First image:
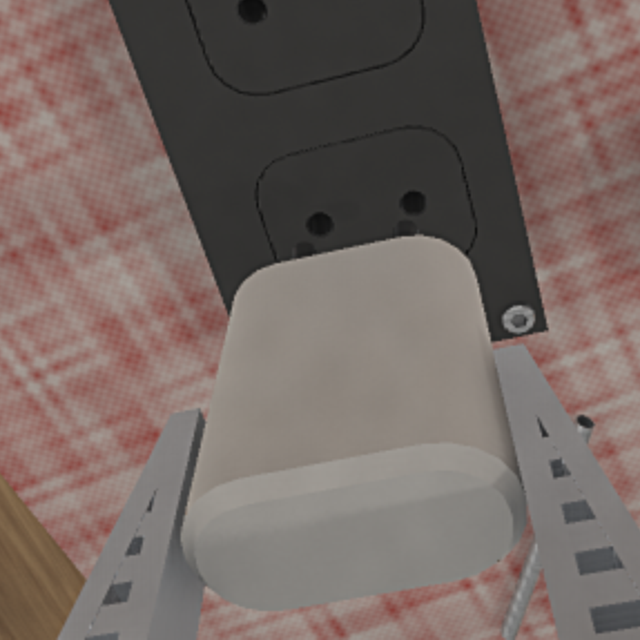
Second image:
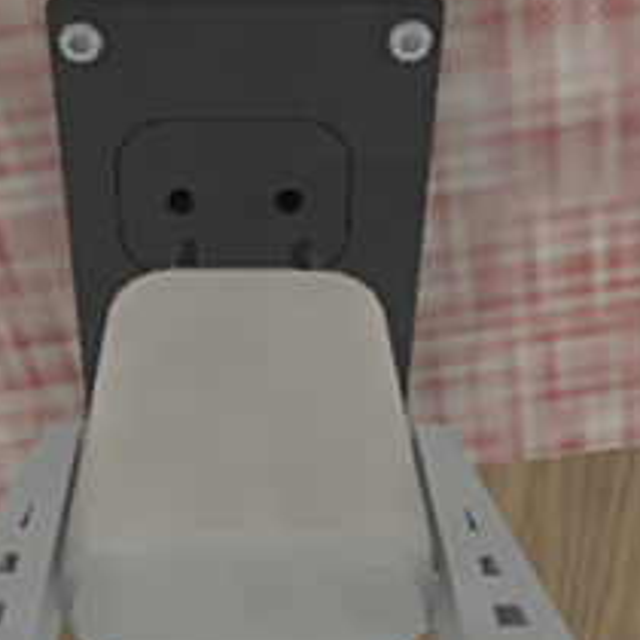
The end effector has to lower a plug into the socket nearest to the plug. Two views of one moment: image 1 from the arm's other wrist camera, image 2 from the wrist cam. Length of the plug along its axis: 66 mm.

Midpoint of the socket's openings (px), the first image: (366, 214)
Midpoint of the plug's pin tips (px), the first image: (354, 239)
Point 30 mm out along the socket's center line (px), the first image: (368, 303)
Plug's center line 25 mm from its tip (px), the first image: (354, 322)
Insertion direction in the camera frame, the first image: [0.01, -0.37, 0.93]
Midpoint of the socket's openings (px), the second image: (234, 202)
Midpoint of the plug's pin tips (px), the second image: (245, 249)
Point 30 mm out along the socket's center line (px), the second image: (233, 310)
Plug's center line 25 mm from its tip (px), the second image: (246, 350)
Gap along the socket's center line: 11.8 mm
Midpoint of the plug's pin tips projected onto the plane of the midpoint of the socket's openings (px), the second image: (245, 211)
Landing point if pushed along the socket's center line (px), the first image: (354, 208)
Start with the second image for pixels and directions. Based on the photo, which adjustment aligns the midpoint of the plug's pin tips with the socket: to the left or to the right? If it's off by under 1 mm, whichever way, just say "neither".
Left
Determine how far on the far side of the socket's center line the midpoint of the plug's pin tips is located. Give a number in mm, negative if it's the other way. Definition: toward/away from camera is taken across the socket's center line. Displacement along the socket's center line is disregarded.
1.8
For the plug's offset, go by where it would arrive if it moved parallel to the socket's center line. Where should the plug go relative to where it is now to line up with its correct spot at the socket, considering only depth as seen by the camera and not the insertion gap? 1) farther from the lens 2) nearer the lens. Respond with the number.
2
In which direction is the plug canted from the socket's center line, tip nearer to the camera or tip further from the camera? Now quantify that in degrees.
0°
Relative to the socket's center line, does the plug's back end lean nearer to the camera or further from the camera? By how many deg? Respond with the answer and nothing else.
0°
